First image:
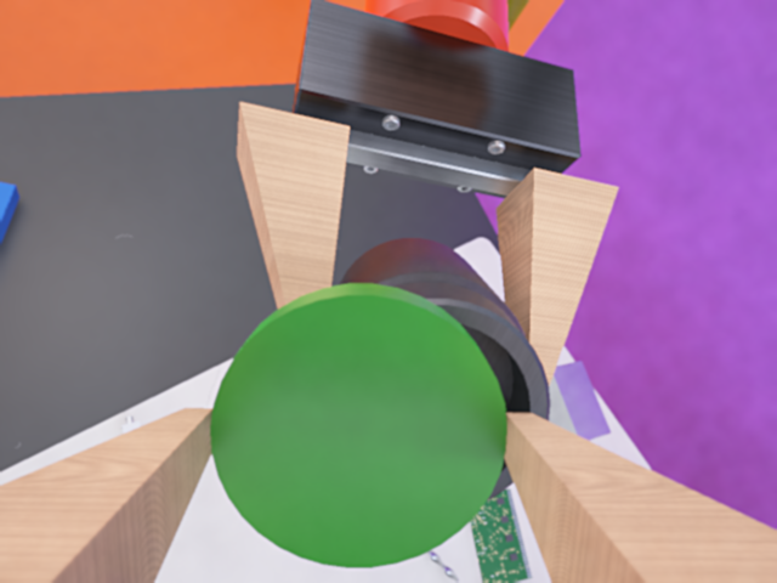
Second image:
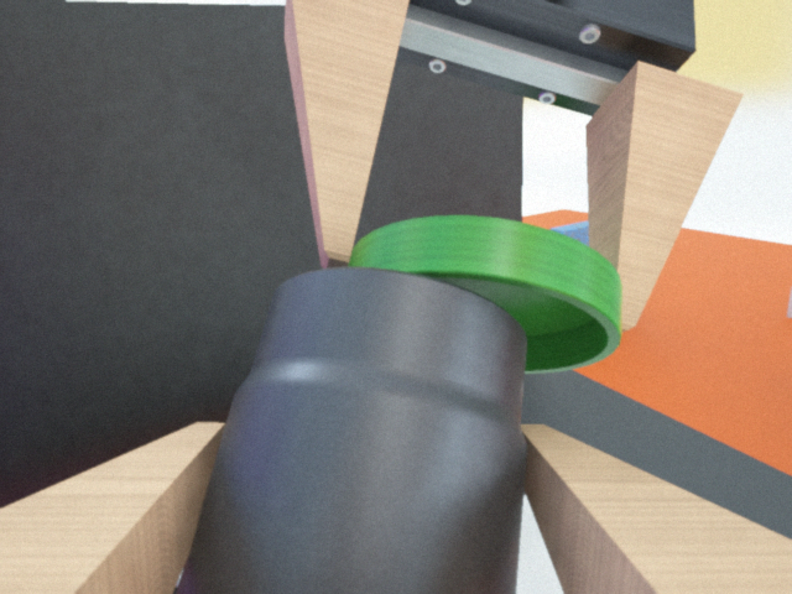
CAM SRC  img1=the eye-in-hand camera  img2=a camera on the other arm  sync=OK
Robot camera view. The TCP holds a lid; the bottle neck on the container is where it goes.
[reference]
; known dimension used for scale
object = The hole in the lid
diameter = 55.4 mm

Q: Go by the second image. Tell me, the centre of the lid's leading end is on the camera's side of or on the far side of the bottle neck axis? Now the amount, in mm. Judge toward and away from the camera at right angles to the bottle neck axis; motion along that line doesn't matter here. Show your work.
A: The second image: leading end at (473, 333), bottle neck at (398, 324)
The first image: leading end at (360, 415), bottle neck at (433, 414)
Let g be the gap along the axis, d the offset away from the second image's camera, and s the offset to the right in the second image
s ≈ 16.3 mm
In the second image it looks 1.2 mm out along the axis: 0.93 g - 0.35 d + 0.03 s = 1.2
In the first image it looks -3.3 mm out along the axis: 0.46 g + 0.78 d - 0.42 s = -3.3
Solving: g = 2.0 mm, d = 3.4 mm
Answer: far side, 3.4 mm
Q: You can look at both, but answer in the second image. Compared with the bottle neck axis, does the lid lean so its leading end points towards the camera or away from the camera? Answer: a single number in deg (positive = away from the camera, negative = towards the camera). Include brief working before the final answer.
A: Leading end at (473, 333)
10 mm back along its center line: (478, 291)
If it were straight, that would be at (478, 292)
The difference has a component of 0.6 px towards the camera
At about 1.92 px/mm, that's 0.6 / 1.92 = 0.3 mm
Its back end leans asin(0.3 / 10) = 2° that way, so its leading end points away from the camera
Answer: 2
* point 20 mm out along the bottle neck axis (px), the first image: (445, 462)
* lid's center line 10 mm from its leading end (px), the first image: (360, 436)
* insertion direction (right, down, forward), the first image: [-0.02, -0.24, 0.97]
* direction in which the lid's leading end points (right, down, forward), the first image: [-0.03, -0.22, 0.98]
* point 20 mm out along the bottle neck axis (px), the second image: (413, 244)
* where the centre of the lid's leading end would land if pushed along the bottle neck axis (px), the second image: (472, 341)
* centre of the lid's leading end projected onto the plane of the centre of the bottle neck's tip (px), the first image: (361, 411)
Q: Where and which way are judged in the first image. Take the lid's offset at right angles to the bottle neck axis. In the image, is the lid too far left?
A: Yes
